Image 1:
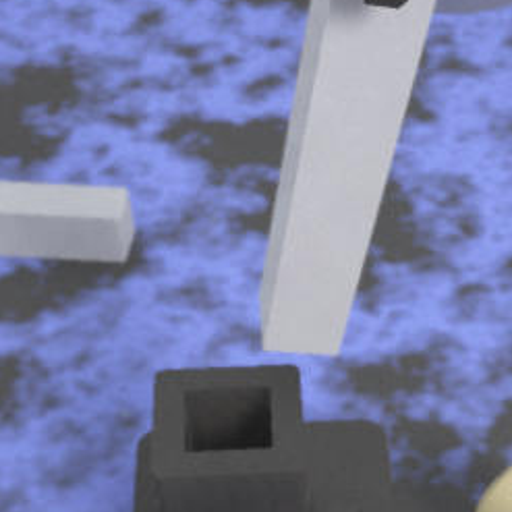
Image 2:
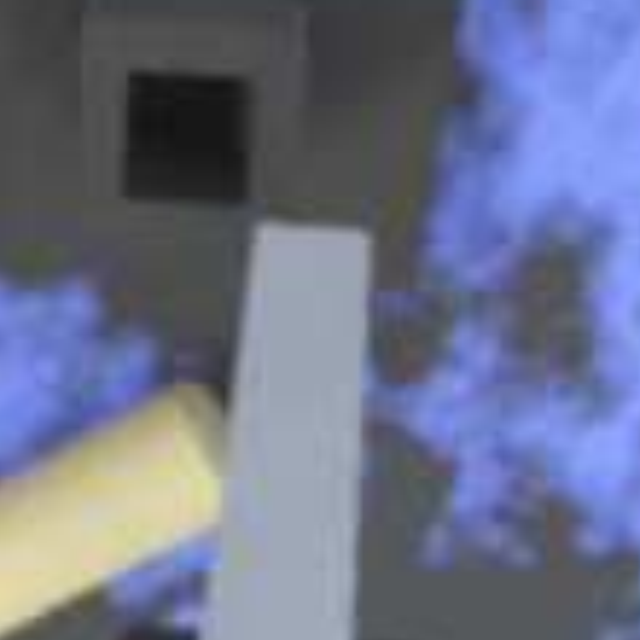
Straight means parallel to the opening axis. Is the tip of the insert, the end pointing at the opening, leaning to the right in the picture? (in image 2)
Yes
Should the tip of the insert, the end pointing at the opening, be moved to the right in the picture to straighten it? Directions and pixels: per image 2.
No
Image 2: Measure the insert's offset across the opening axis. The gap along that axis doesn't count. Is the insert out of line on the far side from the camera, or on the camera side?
On the far side from the camera, 15.1 mm.
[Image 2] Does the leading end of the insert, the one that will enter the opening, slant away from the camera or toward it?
toward
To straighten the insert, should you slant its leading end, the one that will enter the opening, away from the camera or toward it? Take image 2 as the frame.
away
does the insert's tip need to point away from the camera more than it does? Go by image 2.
yes
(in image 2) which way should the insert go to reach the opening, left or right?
left
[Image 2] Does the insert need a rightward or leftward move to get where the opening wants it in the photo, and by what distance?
Leftward, 11.8 mm
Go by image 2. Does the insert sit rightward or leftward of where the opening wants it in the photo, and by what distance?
Rightward, 11.8 mm
